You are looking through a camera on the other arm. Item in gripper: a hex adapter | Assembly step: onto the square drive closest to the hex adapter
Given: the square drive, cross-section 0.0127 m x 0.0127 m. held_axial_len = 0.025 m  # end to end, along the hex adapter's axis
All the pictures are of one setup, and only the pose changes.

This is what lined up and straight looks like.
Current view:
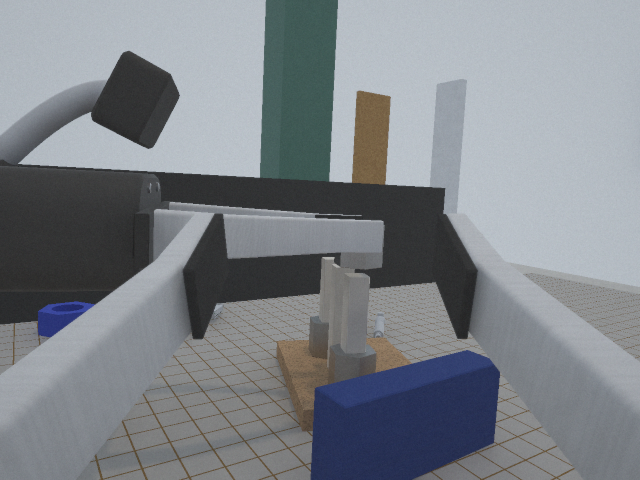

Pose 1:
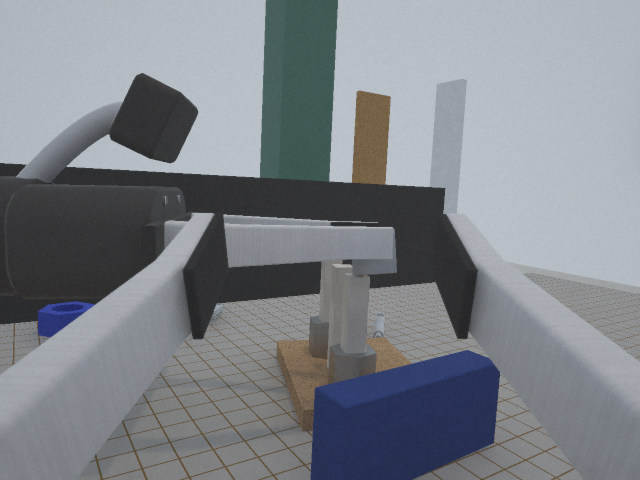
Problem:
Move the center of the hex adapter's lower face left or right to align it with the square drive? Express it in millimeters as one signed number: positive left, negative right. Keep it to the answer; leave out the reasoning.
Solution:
10
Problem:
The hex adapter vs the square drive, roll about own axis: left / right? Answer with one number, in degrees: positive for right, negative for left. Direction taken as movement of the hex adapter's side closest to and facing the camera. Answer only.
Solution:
-20
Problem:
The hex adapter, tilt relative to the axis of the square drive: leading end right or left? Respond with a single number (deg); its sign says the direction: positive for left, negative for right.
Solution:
-6
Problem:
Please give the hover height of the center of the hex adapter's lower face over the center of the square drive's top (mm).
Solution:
2 mm
